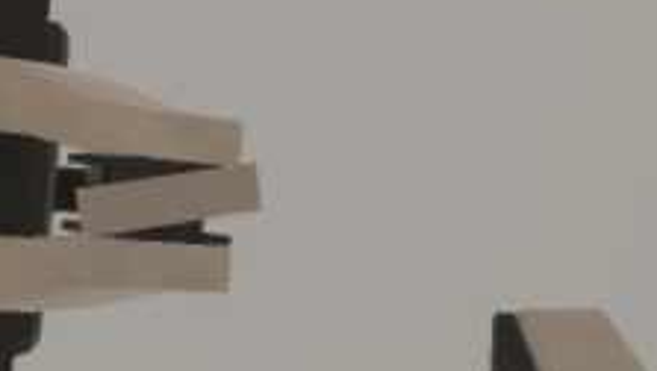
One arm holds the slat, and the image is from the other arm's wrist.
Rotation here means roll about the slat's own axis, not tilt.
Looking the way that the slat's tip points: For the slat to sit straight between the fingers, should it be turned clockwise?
no
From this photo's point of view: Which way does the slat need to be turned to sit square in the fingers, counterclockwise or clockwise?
clockwise
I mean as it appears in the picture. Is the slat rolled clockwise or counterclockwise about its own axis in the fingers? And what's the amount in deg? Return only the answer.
counterclockwise, 14°
